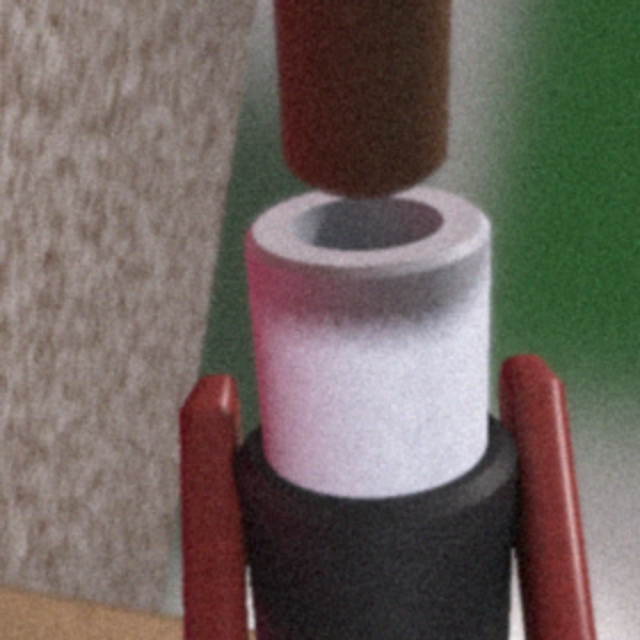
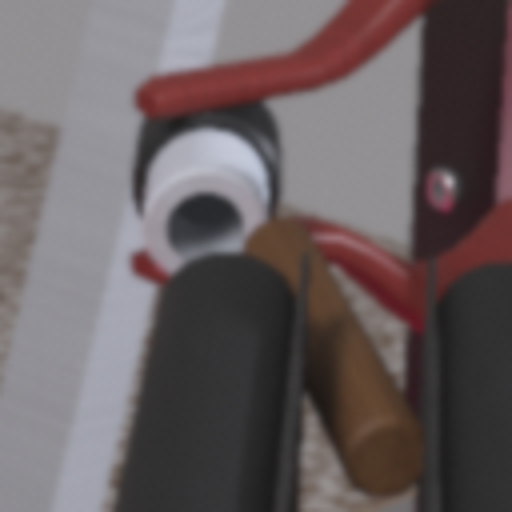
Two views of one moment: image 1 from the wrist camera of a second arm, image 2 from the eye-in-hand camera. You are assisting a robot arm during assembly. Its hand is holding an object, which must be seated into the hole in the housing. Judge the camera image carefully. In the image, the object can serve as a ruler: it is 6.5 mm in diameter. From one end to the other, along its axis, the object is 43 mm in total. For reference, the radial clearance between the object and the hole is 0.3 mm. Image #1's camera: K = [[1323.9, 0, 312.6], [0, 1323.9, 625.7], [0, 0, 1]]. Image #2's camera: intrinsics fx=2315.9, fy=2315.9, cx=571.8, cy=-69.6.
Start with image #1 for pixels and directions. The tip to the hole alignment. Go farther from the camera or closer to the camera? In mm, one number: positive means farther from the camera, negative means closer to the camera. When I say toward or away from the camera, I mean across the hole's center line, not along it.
6.4
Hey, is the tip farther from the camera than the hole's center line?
no
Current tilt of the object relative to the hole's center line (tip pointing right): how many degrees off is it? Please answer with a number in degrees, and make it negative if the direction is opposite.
-1
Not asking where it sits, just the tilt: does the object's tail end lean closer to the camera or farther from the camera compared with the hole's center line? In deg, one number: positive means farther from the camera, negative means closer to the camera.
-10
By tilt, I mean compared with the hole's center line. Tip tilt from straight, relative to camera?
10° away from the camera.
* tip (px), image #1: [365, 165]
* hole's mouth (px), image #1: [366, 222]
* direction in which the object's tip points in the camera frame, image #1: [0.05, 0.69, 0.72]
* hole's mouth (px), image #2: [205, 228]
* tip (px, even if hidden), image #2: [276, 250]
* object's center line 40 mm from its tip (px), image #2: [379, 443]
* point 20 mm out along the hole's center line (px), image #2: [201, 315]
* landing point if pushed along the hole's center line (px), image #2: [276, 231]
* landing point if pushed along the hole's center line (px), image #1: [369, 276]
